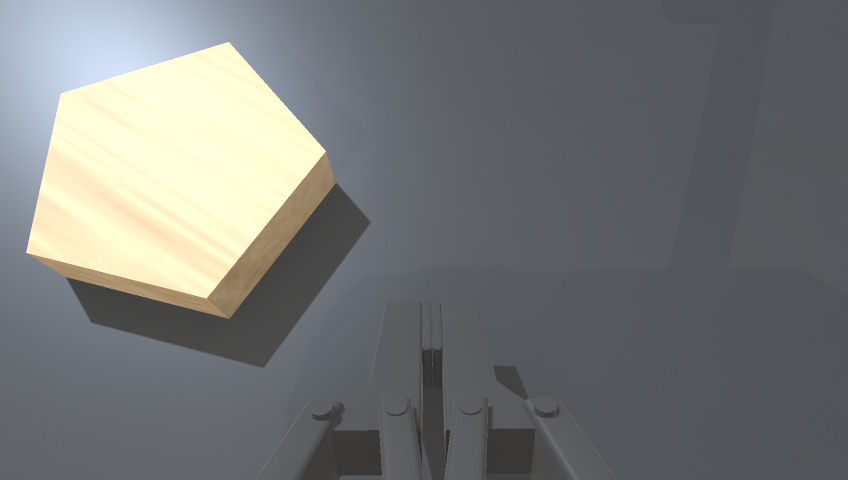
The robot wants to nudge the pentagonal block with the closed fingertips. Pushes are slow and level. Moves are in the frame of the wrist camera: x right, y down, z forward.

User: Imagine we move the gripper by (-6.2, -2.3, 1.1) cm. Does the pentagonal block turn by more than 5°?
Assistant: Yes.

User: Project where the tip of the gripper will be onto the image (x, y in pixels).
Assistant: (213, 236)

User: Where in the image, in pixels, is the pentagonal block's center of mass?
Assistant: (183, 176)
